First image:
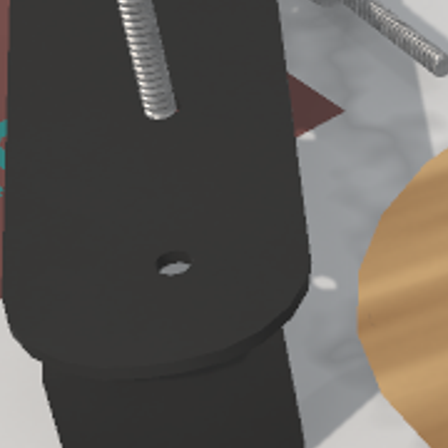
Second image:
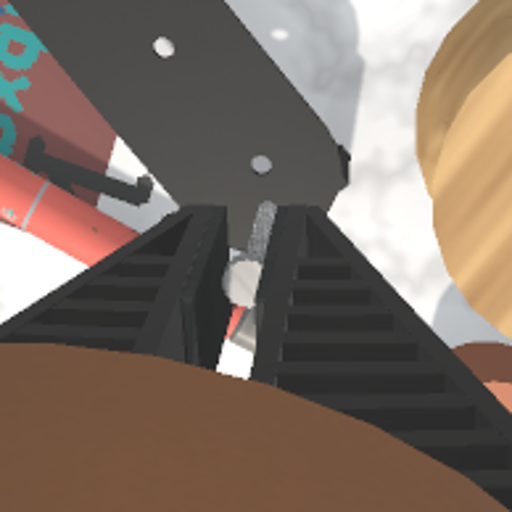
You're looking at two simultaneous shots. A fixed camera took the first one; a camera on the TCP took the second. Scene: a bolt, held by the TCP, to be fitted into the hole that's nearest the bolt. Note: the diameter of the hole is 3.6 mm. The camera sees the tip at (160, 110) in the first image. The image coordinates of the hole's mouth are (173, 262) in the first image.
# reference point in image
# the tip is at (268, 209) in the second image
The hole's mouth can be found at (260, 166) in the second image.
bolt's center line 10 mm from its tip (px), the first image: (139, 19)
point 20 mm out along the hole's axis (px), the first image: (135, 97)
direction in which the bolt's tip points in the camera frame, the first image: [0.01, 0.75, 0.66]
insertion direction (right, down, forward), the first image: [0.00, 0.74, 0.67]
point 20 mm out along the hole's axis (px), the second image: (250, 210)
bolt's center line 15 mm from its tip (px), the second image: (257, 248)
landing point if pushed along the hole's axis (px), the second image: (276, 166)
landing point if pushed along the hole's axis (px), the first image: (196, 270)
